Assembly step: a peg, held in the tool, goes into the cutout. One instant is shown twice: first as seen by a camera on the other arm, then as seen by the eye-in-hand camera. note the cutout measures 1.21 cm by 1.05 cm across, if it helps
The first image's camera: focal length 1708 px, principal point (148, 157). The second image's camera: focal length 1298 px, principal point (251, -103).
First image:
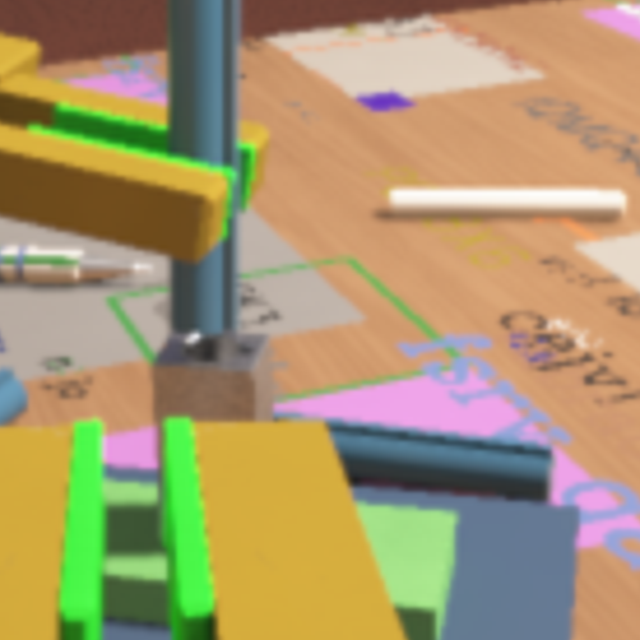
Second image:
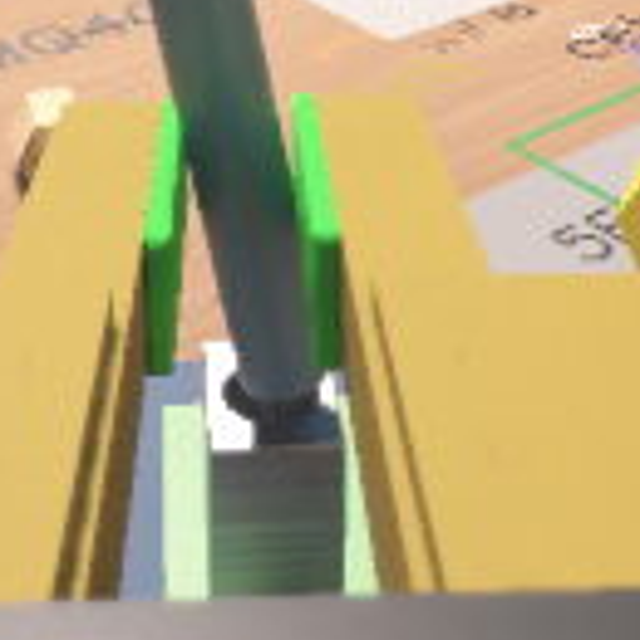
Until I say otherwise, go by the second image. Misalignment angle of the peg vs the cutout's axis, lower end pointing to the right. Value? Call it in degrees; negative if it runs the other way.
+11
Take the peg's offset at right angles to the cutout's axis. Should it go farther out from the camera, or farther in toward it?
Farther out from the camera, 1.6 mm.
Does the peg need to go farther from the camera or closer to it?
Farther from the camera, by 1.6 mm.
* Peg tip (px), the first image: (198, 327)
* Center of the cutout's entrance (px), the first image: (211, 347)
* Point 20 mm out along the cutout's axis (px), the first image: (206, 238)
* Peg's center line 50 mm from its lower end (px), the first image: (197, 30)
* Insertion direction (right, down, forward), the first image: [0.05, 0.95, 0.32]
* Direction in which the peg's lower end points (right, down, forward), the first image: [0.01, 0.99, 0.15]
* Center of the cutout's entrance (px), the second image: (270, 390)
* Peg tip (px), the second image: (285, 368)
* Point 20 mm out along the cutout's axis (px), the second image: (270, 232)
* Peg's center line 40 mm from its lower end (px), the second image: (209, 36)
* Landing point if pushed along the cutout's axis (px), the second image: (284, 400)
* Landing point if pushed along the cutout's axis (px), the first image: (199, 350)
